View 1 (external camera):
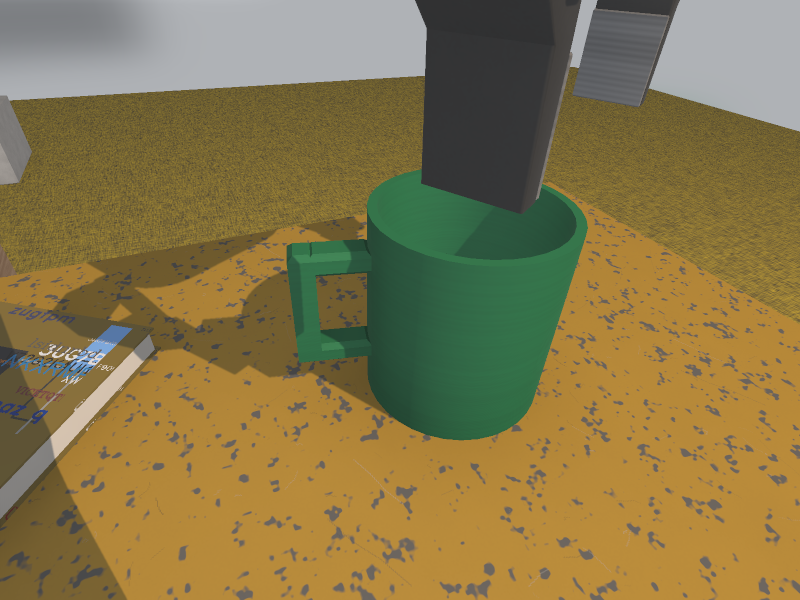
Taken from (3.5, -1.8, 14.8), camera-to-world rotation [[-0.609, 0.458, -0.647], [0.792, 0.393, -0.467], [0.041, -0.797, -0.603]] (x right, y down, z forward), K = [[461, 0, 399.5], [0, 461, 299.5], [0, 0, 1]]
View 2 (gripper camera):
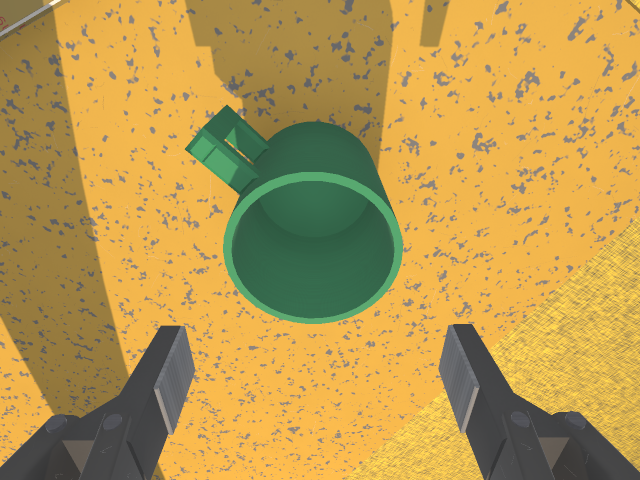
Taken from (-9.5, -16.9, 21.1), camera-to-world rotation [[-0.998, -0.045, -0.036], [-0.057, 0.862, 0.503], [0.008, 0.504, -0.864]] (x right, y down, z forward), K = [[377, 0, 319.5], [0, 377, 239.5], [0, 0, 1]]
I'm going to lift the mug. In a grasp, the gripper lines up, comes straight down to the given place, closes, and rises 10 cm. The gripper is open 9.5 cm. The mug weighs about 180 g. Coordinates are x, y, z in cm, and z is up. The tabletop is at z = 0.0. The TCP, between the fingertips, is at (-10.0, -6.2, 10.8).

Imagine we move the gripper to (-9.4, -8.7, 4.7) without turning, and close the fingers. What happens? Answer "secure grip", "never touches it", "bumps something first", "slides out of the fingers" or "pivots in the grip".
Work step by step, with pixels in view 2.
Open fingertips: (207, 214) and (404, 213)
Their height above the table: 4.7 cm
Way in: clear.
The fingers overlap it by 3.2 cm from their tips.
Width at the pads: 7.3 cm
Once gripped, the pads press on it head-on.
Weight: about 180 g
Center of mass: (305, 201), 0.3 cm horizontally from the middle of where it's gripped
The pads can hold that.
Answer: secure grip

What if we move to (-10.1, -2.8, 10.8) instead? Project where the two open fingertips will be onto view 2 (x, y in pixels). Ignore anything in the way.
(201, 406) and (427, 404)

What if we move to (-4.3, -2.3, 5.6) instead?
(119, 324) and (294, 323)

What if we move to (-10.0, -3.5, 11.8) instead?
(191, 415) and (434, 414)

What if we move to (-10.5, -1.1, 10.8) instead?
(213, 430) and (427, 429)
